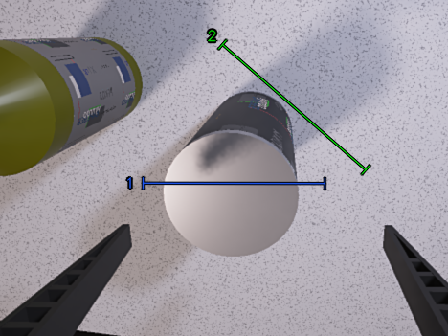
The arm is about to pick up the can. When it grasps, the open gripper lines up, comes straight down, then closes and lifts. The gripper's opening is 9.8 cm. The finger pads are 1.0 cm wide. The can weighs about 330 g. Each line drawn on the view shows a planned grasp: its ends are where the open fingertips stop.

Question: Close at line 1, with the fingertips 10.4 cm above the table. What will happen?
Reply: It's held firmly, and lifts cleanly.
